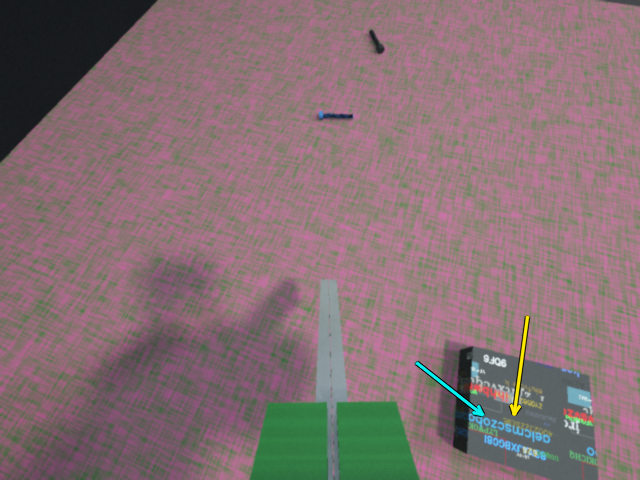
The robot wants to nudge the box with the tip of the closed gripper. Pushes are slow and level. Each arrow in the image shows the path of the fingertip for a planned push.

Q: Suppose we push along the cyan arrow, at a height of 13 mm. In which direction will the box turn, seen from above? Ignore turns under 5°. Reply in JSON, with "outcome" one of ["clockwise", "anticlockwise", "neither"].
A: {"outcome": "anticlockwise"}
